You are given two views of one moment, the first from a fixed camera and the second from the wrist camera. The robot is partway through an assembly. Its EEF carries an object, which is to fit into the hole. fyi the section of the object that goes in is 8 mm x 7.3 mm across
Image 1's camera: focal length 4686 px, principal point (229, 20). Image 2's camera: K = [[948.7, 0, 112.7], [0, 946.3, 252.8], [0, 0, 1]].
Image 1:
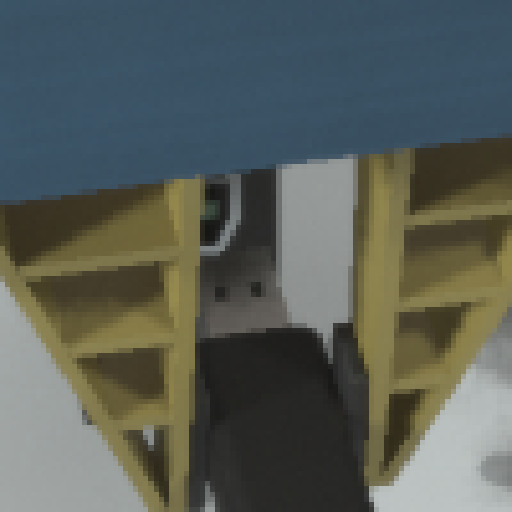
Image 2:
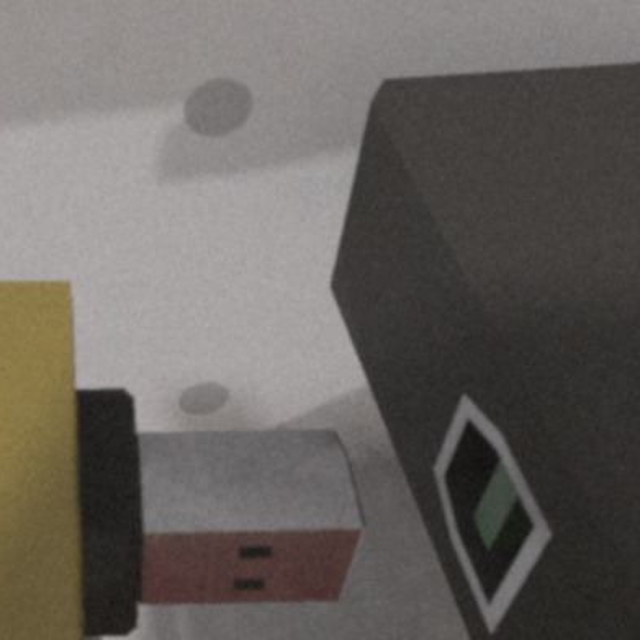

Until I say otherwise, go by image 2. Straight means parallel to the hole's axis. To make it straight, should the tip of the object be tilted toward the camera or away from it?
The tip should be tilted 3° away from the camera.

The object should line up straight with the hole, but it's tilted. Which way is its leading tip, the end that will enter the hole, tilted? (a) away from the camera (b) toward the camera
b

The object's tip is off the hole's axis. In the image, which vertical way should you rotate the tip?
Up

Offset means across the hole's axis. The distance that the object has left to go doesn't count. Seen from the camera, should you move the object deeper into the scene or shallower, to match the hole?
Shallower
